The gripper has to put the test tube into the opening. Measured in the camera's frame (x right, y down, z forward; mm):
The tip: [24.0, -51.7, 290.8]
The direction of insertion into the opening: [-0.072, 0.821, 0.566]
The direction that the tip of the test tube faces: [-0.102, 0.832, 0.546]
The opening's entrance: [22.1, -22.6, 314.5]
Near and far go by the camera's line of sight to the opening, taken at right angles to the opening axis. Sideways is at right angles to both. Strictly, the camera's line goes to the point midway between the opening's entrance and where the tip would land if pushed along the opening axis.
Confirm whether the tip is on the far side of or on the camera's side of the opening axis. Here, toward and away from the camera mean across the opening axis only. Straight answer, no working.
Camera's side
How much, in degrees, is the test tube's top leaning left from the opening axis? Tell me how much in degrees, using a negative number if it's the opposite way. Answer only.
-2
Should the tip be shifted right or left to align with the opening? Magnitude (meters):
0.0004 m right
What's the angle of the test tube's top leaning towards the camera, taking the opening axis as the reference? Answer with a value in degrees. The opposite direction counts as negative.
-1
